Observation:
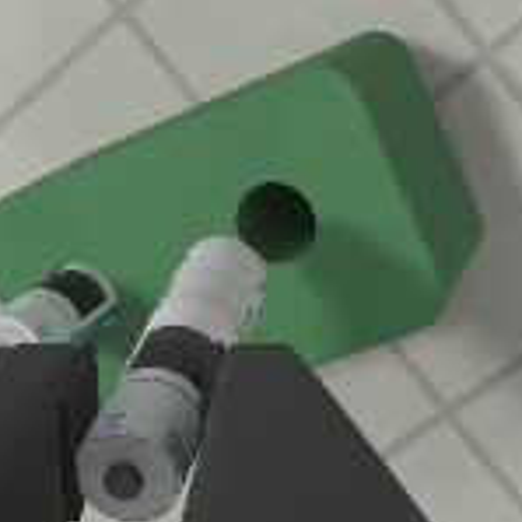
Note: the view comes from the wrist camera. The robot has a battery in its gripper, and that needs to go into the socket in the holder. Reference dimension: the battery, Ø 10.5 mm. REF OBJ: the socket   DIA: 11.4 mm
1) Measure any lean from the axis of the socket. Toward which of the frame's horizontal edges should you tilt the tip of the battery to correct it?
Toward the bottom edge
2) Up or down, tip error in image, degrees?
Up 8°
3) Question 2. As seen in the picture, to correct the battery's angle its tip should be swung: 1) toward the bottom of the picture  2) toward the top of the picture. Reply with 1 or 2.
1
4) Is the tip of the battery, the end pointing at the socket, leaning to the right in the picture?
No
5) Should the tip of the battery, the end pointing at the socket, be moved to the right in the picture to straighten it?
Yes
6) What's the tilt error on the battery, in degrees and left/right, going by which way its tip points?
6° left
